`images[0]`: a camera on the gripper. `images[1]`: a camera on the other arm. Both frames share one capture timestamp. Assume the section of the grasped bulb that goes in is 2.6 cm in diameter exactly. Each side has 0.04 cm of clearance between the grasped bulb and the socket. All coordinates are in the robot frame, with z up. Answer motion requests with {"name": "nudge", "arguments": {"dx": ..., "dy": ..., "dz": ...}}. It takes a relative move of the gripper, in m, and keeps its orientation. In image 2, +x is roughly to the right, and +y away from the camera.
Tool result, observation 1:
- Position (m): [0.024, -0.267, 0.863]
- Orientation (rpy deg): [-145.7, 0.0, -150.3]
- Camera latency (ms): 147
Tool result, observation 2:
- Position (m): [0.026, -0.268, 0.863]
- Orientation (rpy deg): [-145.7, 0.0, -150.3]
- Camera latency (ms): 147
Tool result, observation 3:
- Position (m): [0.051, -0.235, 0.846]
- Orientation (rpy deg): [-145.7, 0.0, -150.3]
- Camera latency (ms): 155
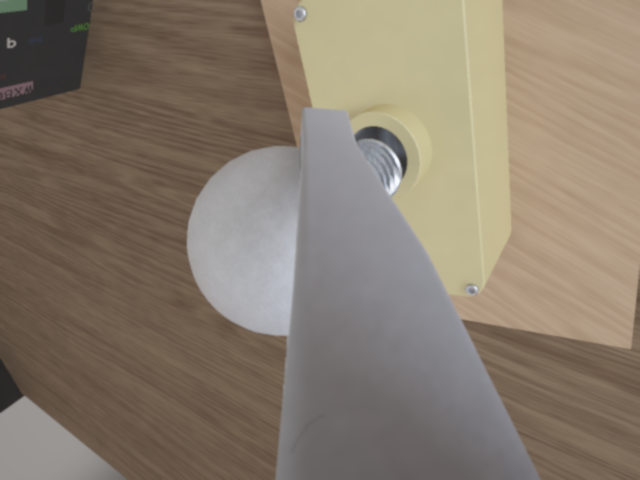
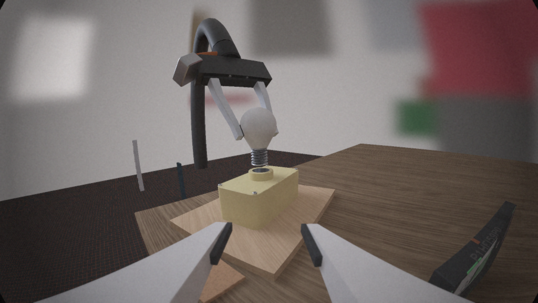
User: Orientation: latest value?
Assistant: [-145.7, 0.0, -150.3]
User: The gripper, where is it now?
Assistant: [0.051, -0.235, 0.846]
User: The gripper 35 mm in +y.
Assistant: {"name": "nudge", "arguments": {"dx": 0.000, "dy": 0.035, "dz": 0.000}}
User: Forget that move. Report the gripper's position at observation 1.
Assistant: [0.024, -0.267, 0.863]
